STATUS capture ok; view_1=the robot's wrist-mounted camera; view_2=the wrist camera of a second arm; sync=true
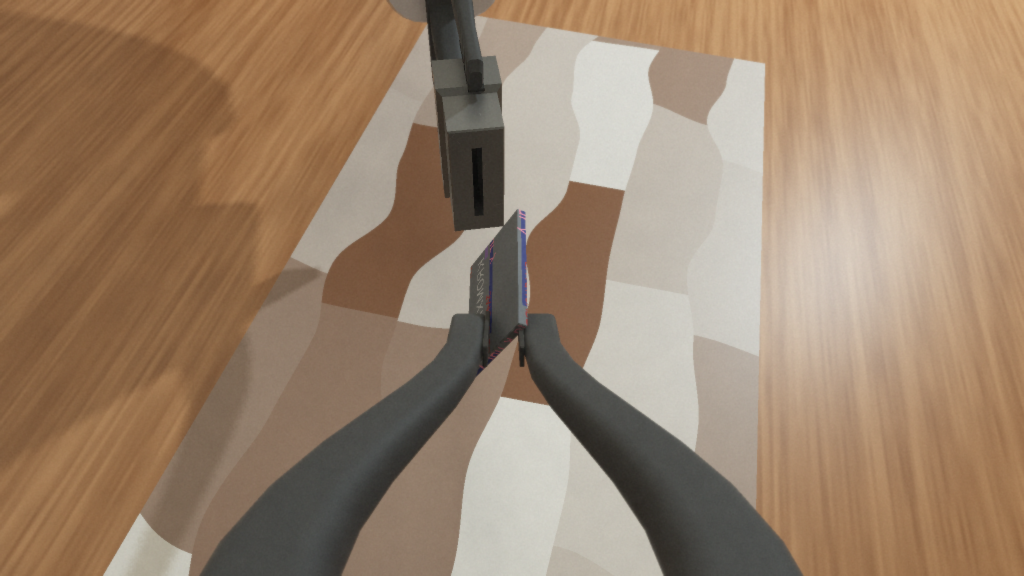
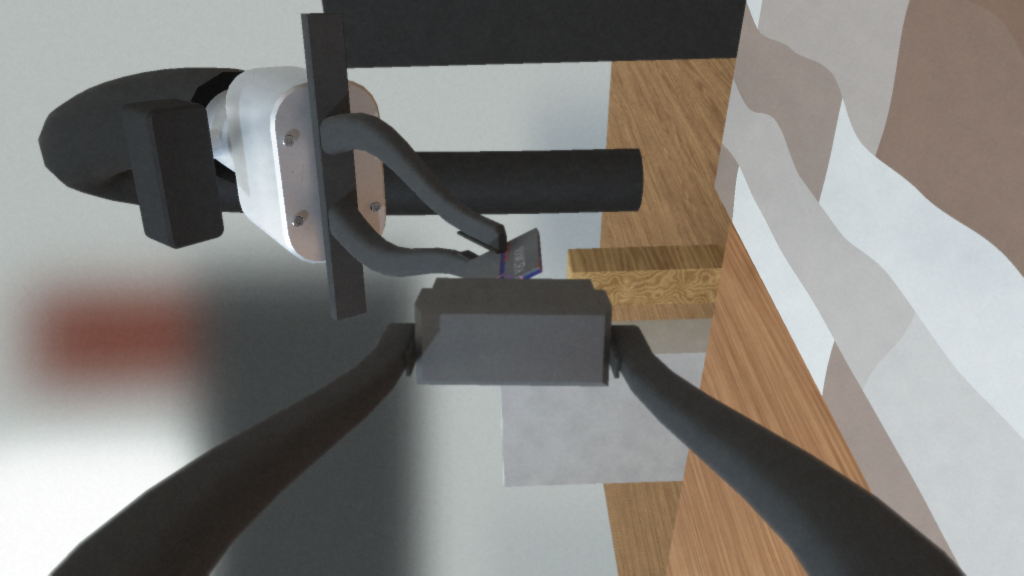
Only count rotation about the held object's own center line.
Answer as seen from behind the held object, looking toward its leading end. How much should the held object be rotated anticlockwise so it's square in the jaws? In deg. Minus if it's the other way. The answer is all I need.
28
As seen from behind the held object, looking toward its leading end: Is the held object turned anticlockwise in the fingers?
no
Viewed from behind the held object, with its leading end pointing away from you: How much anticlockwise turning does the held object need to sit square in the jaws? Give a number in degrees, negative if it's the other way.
28
